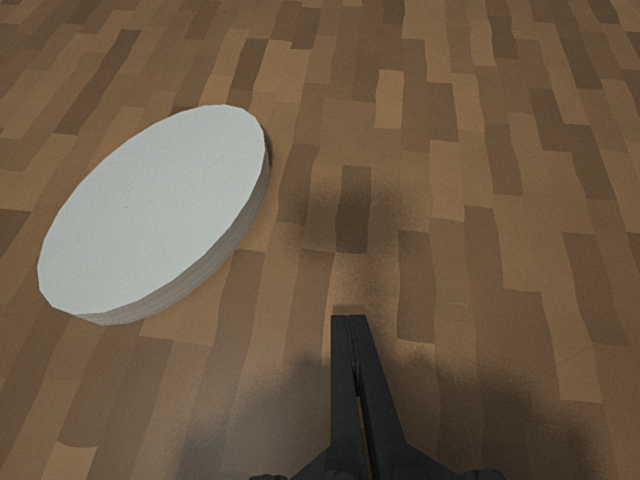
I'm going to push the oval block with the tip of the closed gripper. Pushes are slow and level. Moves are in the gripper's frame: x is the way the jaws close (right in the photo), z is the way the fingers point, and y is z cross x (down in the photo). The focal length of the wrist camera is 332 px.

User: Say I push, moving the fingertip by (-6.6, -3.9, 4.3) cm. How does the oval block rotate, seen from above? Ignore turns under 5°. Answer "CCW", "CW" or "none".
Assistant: CCW

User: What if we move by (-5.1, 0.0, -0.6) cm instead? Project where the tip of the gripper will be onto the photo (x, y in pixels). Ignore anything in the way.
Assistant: (208, 343)

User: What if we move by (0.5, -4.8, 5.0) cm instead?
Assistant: (349, 178)
